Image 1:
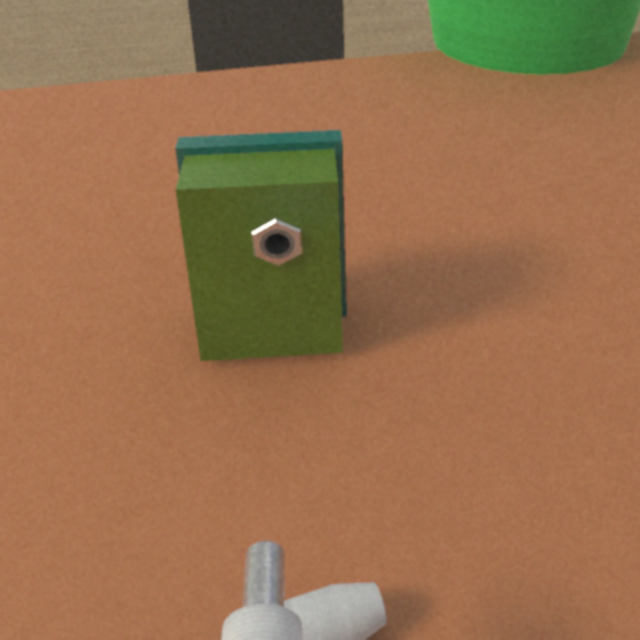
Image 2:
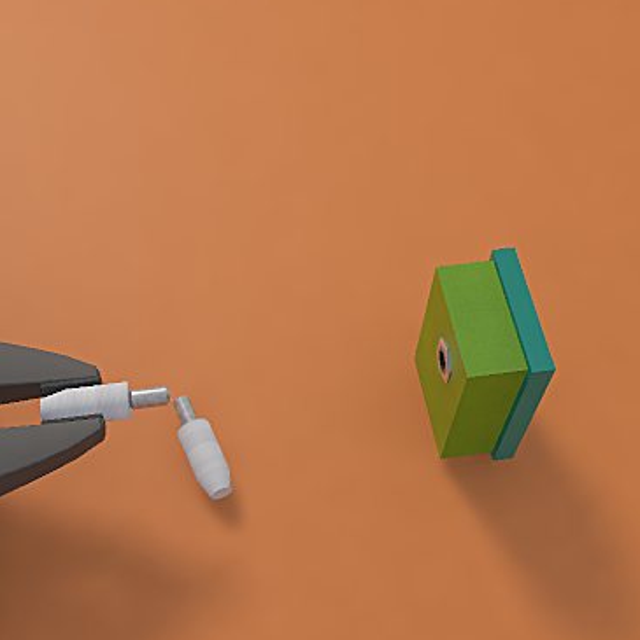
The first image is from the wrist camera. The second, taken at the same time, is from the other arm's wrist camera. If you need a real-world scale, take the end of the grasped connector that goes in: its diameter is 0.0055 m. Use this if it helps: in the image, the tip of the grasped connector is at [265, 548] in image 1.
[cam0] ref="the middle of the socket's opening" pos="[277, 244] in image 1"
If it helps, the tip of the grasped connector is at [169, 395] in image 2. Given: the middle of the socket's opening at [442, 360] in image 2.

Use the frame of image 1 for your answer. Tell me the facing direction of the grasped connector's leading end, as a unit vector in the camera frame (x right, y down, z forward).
[-0.06, -0.46, 0.88]
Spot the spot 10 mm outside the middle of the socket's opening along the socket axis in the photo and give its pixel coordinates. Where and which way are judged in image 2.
[407, 365]
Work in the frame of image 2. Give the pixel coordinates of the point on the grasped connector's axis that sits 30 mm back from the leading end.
[59, 409]
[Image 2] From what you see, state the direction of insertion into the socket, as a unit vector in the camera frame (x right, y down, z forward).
[0.99, -0.13, 0.11]
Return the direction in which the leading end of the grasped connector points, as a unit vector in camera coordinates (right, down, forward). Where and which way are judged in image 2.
[0.99, -0.12, 0.10]
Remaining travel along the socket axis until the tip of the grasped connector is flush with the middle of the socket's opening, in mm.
77 mm
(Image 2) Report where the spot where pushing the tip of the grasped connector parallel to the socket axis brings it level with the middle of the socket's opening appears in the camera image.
[442, 360]
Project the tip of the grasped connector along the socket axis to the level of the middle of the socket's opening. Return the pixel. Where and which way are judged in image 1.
[276, 244]
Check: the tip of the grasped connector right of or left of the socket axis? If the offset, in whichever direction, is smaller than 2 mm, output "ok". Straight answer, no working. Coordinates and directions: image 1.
ok
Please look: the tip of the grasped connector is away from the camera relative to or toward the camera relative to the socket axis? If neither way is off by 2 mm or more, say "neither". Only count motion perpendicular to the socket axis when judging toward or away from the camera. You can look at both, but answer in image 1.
neither
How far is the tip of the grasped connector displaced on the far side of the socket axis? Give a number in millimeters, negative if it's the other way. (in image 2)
0
